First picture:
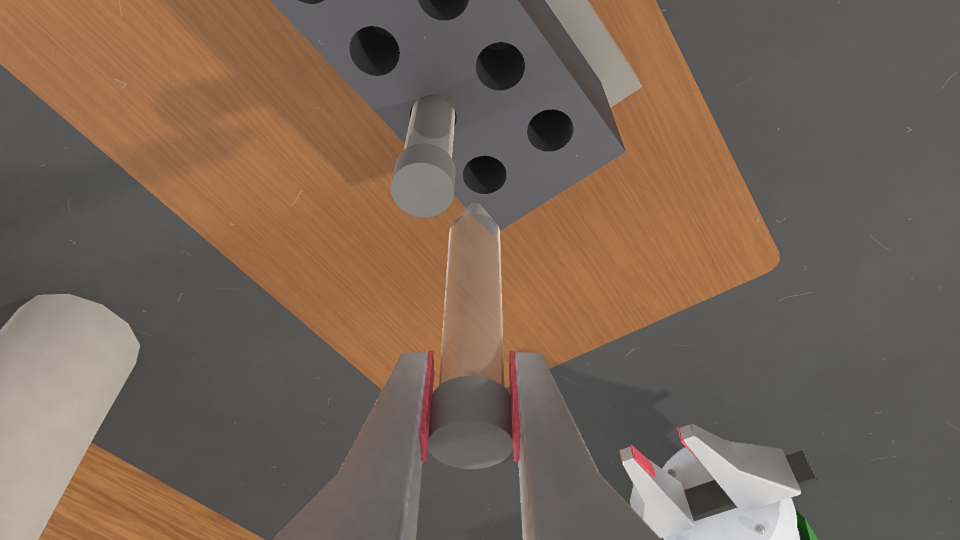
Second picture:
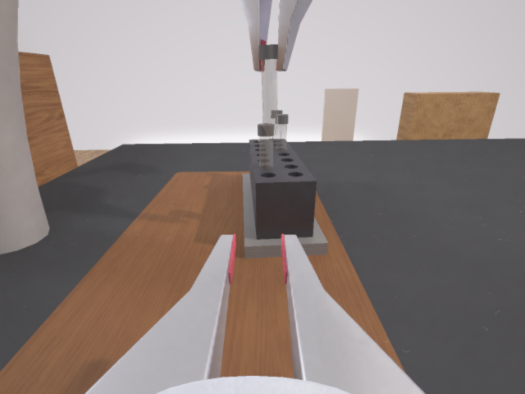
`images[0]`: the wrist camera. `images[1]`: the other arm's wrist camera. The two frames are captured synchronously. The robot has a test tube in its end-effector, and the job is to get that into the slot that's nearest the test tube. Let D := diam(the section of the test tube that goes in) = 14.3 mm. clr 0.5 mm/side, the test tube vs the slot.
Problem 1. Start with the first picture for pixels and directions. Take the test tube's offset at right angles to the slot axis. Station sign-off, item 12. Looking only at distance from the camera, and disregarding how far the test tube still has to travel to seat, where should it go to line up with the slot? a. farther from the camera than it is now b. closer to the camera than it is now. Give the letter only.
a
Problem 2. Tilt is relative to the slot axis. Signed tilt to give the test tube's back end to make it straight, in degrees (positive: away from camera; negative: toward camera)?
-2.8°
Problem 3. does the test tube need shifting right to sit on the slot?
yes
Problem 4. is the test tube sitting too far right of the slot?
no
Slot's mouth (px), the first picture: [484, 175]
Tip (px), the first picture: [475, 207]
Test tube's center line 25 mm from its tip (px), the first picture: [474, 262]
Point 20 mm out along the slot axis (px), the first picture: [484, 207]
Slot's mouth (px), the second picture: [268, 175]
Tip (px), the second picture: [270, 139]
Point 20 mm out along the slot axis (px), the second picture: [268, 155]
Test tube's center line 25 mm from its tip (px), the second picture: [270, 112]
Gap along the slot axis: 33.8 mm
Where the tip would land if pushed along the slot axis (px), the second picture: [270, 172]
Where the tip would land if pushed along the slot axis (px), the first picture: [476, 152]
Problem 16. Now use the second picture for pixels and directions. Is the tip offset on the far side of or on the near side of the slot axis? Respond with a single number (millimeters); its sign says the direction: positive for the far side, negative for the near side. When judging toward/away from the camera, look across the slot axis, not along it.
9.0
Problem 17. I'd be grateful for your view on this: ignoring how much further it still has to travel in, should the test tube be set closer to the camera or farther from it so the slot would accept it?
closer
